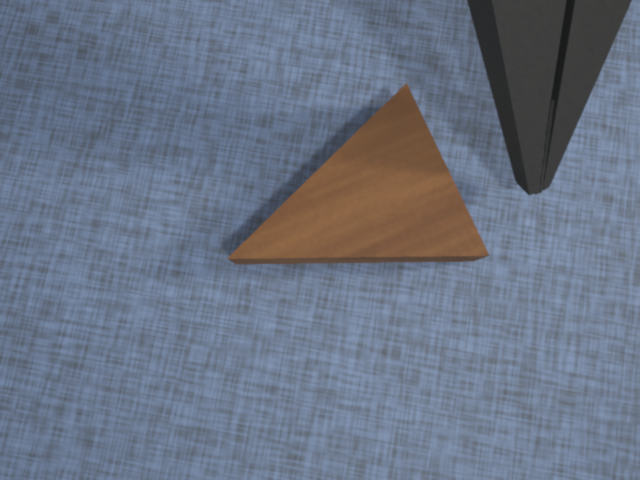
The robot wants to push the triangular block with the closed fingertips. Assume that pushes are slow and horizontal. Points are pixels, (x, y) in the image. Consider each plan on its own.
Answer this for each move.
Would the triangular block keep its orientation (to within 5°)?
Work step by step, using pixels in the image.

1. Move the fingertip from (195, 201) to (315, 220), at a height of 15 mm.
Center of mass: (372, 203)
Looking along the push, its line passes 11 mm right of the center of mass.
Pushing on the right turns it counterclockwise.
Answer: No.

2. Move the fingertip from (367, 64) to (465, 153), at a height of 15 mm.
Center of mass: (372, 203)
Looking along the push, its line passes 36 mm left of the center of mass.
Pushing on the left turns it clockwise.
Answer: No.
